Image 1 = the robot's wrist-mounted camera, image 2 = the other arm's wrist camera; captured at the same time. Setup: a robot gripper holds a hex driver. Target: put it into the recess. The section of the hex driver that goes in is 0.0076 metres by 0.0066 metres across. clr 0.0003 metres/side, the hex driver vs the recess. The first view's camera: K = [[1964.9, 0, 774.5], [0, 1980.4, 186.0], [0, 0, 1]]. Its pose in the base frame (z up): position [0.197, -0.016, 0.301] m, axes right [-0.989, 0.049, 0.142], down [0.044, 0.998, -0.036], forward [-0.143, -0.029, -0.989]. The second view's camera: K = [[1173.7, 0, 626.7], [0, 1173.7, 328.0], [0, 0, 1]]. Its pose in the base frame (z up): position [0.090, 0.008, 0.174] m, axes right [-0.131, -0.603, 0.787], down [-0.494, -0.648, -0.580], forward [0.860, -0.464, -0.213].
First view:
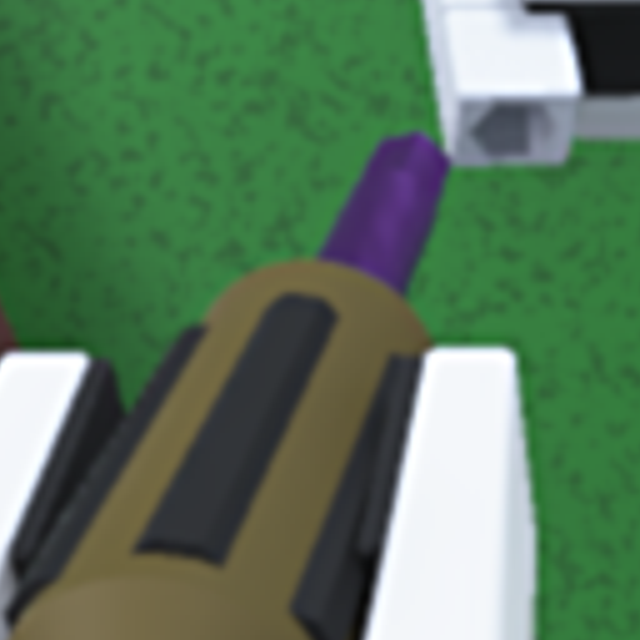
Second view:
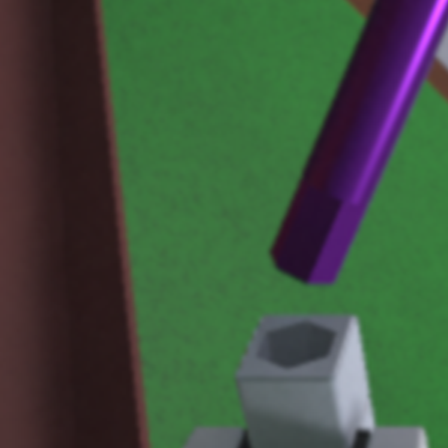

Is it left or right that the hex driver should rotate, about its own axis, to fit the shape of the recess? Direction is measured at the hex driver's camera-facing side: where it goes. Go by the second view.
Left

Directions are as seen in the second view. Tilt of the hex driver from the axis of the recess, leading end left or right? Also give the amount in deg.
Left, 31°

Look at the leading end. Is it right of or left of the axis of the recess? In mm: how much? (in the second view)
Right, 1.7 mm

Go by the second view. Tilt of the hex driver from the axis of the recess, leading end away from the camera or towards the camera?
Towards

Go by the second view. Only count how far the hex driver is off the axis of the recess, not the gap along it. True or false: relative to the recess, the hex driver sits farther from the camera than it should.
True

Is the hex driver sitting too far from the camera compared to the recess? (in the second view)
Yes
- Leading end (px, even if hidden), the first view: (412,167)
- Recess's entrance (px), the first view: (514,131)
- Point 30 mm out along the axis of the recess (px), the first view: (565,411)
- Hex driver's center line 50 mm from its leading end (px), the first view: (279,453)
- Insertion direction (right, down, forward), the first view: [-0.22, -0.77, 0.60]
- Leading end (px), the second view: (299,272)
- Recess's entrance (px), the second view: (296,344)
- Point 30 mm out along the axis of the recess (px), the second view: (240,62)
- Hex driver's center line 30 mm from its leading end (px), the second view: (413,9)
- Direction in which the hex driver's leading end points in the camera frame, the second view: [-0.45, 0.86, 0.25]
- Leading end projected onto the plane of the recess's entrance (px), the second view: (303,292)
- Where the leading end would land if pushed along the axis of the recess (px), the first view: (409,144)
